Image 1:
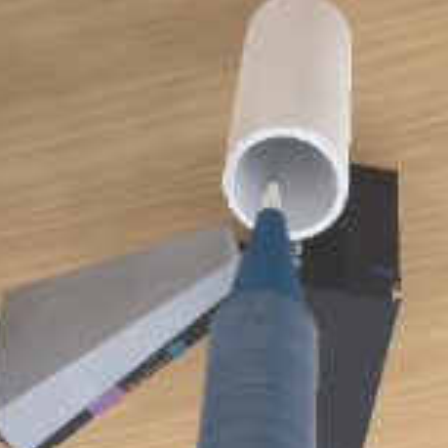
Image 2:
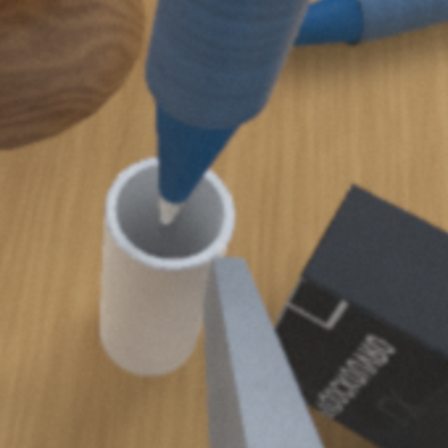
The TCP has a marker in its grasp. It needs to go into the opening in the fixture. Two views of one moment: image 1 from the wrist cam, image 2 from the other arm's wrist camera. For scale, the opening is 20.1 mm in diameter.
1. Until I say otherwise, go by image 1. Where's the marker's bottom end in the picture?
(273, 186)
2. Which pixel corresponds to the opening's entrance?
(285, 186)
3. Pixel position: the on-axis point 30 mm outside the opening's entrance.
(276, 277)
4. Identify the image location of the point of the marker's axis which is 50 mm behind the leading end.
(261, 363)
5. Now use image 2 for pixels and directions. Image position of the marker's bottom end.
(165, 219)
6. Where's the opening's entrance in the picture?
(169, 210)
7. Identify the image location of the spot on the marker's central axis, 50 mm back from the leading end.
(218, 42)
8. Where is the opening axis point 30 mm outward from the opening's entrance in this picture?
(187, 116)
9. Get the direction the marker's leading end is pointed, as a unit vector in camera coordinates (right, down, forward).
[-0.05, 0.53, 0.85]
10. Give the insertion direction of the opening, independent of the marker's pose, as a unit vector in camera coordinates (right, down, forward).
[0.00, 0.53, 0.85]
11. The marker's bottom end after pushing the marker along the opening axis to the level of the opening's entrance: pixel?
(165, 220)
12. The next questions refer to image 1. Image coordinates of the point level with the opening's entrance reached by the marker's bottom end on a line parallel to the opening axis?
(273, 186)
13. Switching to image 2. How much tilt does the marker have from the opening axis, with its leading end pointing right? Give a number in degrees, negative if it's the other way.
-3
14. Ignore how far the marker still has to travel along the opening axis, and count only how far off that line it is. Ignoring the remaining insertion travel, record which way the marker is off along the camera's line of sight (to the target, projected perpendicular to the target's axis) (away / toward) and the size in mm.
Toward, 2 mm
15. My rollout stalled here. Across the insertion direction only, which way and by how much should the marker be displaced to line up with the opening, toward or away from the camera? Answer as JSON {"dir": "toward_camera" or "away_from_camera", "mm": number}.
{"dir": "away_from_camera", "mm": 2}
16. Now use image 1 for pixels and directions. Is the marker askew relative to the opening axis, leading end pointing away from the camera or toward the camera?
toward
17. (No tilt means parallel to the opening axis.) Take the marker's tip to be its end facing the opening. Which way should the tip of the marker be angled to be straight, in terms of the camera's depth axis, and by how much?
Away from the camera, 3°
